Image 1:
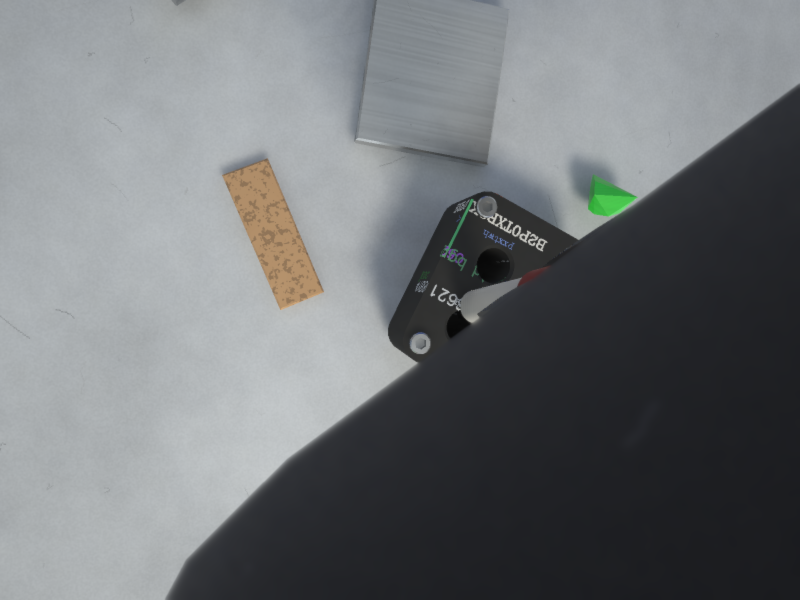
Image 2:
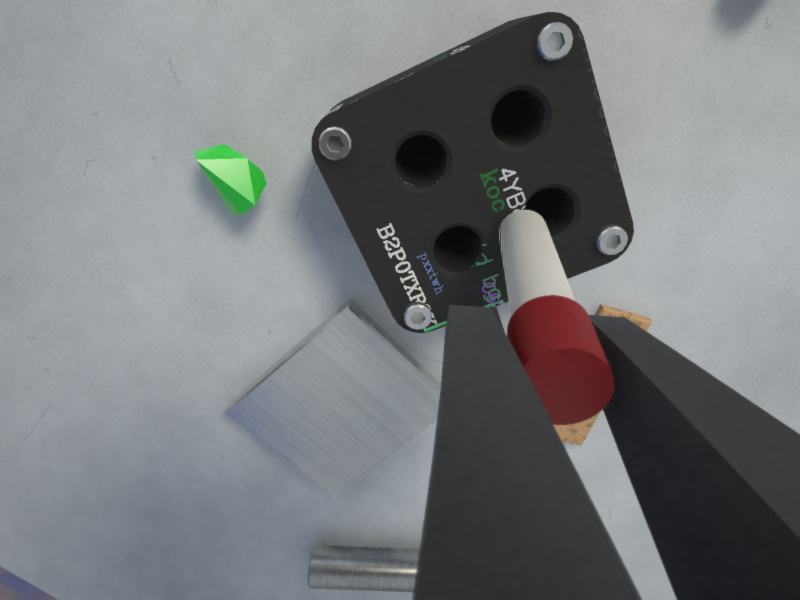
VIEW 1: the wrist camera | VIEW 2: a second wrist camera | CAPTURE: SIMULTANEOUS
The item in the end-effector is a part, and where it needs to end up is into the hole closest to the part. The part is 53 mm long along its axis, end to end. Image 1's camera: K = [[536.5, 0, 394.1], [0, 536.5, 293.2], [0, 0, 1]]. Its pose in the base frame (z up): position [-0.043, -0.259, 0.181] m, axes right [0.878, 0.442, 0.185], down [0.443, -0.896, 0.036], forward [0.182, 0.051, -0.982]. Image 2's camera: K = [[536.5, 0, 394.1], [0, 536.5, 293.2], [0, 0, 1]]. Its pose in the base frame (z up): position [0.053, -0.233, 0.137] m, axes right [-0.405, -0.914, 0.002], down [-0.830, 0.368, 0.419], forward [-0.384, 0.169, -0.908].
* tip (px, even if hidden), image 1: (475, 306)
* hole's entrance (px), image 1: (464, 327)
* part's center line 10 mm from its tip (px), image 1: (488, 304)
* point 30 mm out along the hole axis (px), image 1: (502, 339)
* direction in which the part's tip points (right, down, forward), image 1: [-0.23, 0.09, 0.97]
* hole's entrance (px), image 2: (550, 213)
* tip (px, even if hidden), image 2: (522, 230)
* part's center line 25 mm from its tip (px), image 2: (536, 285)
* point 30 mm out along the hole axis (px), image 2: (599, 266)
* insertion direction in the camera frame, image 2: [0.00, -0.42, 0.91]
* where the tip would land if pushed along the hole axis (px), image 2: (520, 228)
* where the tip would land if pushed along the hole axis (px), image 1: (473, 306)
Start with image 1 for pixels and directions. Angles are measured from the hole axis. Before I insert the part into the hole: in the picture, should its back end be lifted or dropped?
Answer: Dropped
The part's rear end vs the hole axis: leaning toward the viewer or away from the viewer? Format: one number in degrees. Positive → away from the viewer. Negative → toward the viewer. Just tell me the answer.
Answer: 1
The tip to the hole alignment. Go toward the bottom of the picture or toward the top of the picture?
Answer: down
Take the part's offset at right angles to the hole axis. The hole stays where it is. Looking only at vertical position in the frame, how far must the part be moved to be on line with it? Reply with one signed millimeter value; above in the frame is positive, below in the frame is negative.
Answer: -6.8 mm
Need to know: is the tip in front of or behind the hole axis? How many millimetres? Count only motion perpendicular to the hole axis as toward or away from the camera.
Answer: 1.0 mm behind
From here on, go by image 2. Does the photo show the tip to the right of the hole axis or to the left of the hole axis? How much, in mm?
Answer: 6.0 mm left
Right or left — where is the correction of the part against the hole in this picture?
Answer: Right
